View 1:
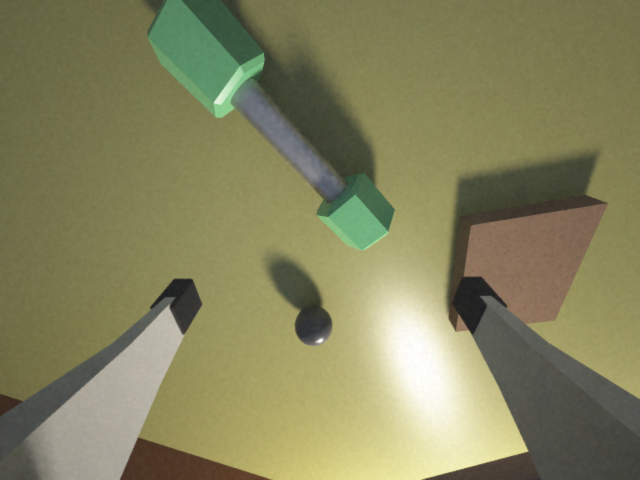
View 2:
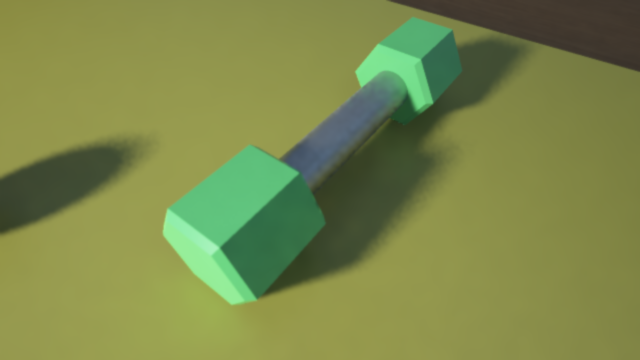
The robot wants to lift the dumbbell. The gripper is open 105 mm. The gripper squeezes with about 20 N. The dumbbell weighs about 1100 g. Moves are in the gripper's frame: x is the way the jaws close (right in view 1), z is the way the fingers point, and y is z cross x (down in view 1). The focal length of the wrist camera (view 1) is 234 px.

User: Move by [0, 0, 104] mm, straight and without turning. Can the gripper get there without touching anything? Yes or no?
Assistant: Yes

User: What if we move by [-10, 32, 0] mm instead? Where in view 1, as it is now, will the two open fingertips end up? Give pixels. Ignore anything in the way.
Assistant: [197, 340] and [416, 340]

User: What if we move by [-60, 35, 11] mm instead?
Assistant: [115, 326] and [311, 325]
